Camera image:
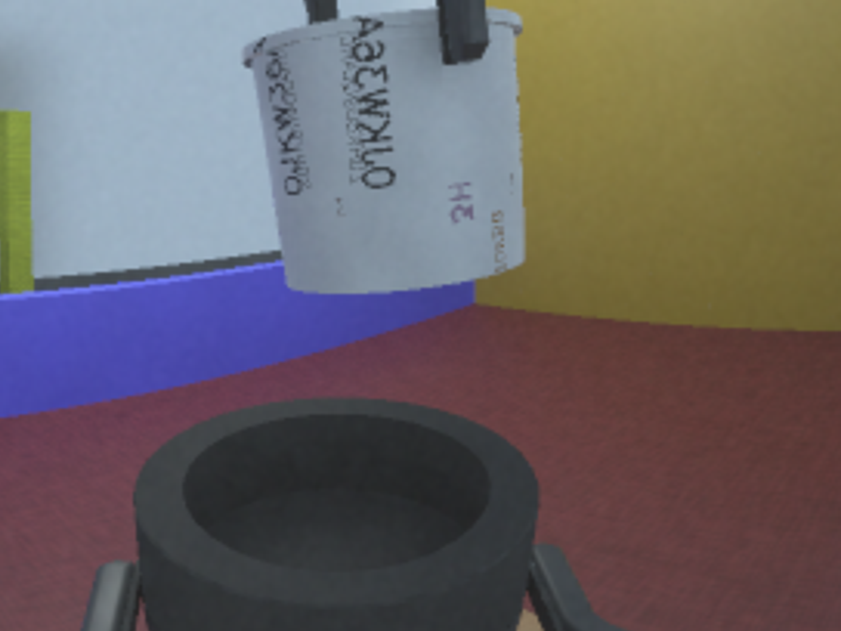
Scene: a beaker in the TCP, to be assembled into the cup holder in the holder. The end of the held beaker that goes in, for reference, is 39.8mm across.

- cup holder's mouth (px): (336, 481)
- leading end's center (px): (405, 272)
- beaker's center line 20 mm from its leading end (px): (394, 155)
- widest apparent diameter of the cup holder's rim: 308 px
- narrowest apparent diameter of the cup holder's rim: 157 px
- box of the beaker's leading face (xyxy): [287, 252, 524, 293]
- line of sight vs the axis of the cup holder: 57 deg
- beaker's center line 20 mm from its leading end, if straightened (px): (407, 155)
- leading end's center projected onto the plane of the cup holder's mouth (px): (401, 402)

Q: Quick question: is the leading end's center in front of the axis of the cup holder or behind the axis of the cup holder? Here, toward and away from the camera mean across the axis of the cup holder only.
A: behind

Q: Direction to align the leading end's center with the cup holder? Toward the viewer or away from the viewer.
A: toward

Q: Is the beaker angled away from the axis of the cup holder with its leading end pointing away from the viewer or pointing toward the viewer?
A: toward

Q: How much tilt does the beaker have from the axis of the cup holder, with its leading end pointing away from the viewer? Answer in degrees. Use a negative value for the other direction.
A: -10
